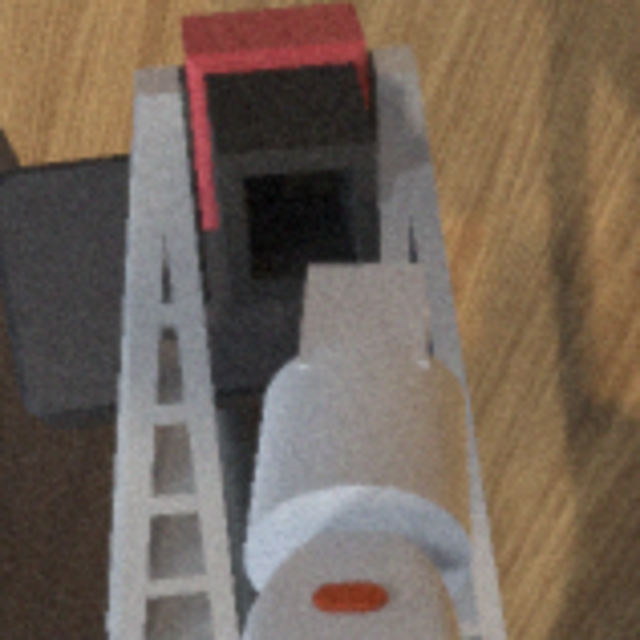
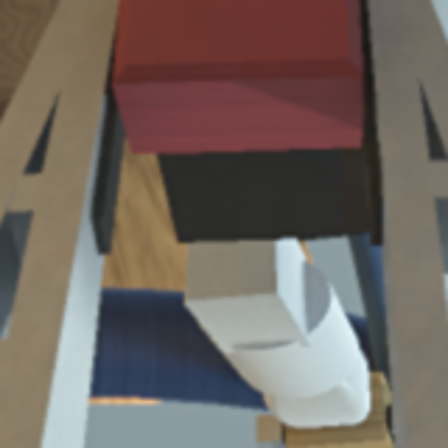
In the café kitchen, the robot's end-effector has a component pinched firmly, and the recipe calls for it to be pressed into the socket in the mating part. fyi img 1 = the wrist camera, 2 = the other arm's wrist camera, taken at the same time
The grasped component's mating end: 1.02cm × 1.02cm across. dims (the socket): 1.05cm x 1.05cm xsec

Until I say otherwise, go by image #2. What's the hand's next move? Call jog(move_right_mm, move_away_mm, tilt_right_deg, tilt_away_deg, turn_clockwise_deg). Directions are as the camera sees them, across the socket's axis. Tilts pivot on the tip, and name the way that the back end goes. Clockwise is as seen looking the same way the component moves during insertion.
jog(4.0, -0.8, -9, -4, 0)
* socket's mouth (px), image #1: (302, 226)
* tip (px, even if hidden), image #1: (369, 318)
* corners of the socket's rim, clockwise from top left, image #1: (243, 177), (353, 168), (358, 272), (252, 282)
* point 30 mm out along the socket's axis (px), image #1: (337, 386)
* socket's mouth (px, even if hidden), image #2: (259, 167)
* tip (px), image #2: (231, 252)
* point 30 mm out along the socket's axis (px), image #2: (273, 292)
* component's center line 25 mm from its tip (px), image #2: (273, 317)
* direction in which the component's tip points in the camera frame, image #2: [-0.15, -0.48, -0.86]
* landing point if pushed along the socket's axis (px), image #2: (216, 166)
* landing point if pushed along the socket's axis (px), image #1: (344, 219)
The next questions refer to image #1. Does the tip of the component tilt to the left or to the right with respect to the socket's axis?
right
